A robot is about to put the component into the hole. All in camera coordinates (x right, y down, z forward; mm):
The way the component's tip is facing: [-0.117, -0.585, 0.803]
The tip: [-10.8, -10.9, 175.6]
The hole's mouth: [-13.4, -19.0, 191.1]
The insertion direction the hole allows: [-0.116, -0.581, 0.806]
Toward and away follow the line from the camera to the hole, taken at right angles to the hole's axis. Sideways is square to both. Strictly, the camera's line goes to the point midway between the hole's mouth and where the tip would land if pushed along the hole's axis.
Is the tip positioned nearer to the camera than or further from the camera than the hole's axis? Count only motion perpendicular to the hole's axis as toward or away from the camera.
Nearer
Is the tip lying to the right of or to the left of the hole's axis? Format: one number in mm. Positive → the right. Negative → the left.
0.7
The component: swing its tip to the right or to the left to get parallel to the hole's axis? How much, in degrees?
0.0°
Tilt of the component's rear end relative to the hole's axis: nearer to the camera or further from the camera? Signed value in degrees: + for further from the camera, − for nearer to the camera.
0.3
